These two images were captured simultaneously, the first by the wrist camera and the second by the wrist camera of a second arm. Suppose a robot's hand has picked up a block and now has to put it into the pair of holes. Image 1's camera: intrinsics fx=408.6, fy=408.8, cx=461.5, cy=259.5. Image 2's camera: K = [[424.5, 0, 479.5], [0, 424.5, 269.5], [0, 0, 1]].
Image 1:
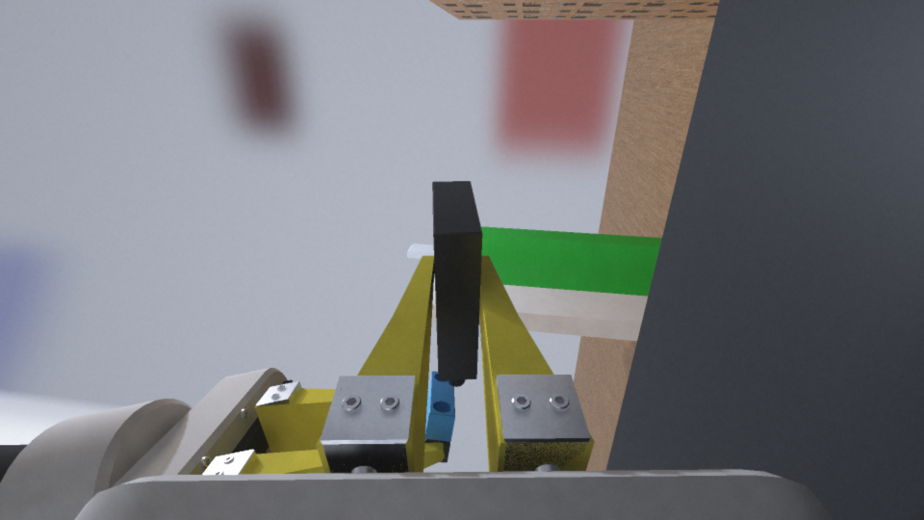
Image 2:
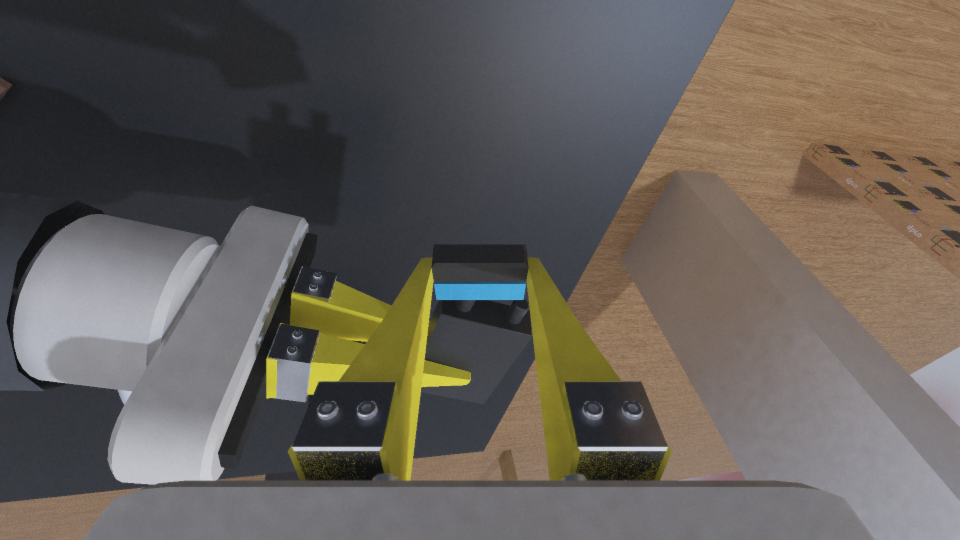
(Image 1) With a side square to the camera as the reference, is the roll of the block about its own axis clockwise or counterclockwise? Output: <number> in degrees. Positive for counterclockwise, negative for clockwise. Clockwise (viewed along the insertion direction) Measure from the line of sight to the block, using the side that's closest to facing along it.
3
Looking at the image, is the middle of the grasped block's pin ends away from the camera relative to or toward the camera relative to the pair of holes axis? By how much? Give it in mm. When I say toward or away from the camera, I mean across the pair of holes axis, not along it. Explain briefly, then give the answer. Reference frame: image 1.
Image 1: tip at [454, 360], pair of holes at [442, 391]
Image 2: tip at [496, 296], pair of holes at [480, 289]
Let g be the gap along the axis, d the offset away from image 1's camera, and s the offset to the right in image 1
s ≈ 3.2 mm
In image 1 it looks 14.5 mm out along the axis: 0.86 g + 0.51 d = 14.5
In image 2 it looks 7.4 mm across the axis (right is positive): 1.0 d - 0.1 s = 7.4
Solving: g = 12.3 mm, d = 7.7 mm
So: Away, 7.7 mm
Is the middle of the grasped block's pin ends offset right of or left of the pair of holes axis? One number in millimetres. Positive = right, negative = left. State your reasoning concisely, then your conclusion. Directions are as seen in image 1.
Tip at [454, 360], pair of holes at [442, 391]
Gap along the axis ≈ 12.3 mm
Pushed straight in, it lands at [450, 383]
Its miss has a component of 6.9 px right
Scale that way ≈ 2.15 px/mm
Offset = 6.9 / 2.15 = 3.2 mm
So: 3.2
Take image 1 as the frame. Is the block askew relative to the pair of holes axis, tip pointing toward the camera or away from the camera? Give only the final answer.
Away
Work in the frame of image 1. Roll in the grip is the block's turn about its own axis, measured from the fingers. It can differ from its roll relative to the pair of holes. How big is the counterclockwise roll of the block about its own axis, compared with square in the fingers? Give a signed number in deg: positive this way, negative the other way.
3
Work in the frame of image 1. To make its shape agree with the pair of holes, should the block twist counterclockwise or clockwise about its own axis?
Clockwise
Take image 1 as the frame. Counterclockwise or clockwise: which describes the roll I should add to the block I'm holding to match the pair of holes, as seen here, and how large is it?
Clockwise, 3°.
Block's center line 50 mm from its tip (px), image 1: [454, 271]
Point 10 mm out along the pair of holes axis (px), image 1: [445, 371]
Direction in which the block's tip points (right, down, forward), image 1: [-0.01, 0.84, 0.54]
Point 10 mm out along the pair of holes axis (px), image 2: [480, 301]
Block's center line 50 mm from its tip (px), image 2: [462, 356]
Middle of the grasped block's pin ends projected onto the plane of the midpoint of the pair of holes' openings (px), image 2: [497, 281]
